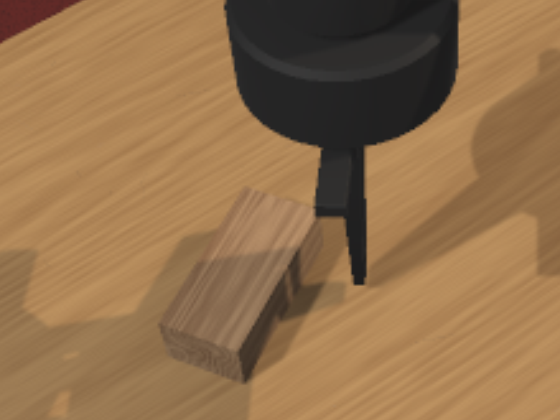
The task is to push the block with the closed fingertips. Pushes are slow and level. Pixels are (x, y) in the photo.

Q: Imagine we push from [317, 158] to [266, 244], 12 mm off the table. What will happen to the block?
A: It slides along with almost no turn.
